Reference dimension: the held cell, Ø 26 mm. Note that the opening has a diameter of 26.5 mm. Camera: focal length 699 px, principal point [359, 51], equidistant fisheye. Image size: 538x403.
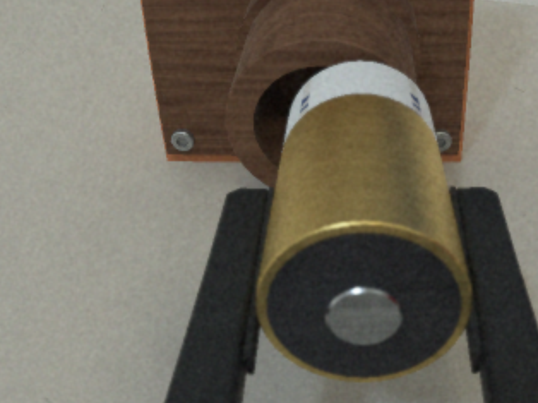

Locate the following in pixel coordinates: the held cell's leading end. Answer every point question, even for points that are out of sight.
[360, 127]
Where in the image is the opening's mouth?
[322, 127]
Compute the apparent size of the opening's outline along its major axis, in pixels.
139 px
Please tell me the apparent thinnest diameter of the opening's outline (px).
115 px
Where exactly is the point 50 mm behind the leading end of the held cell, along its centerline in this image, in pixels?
[364, 312]
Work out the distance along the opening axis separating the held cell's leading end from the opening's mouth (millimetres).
4.6 mm
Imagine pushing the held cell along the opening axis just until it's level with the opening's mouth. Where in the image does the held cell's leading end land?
[360, 113]
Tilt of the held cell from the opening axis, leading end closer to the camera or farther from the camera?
Farther
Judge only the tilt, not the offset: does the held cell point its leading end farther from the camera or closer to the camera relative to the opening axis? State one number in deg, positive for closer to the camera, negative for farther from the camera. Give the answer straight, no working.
-7
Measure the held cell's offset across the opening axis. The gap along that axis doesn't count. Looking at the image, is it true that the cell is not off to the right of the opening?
No
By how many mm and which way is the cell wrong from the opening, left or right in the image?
6.9 mm right
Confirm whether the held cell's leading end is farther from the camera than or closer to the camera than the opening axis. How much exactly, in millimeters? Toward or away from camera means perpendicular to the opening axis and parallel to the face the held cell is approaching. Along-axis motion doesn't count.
Closer, 3.5 mm
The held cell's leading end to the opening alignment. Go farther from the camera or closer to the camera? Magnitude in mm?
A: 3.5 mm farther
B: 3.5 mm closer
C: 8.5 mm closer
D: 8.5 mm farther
A
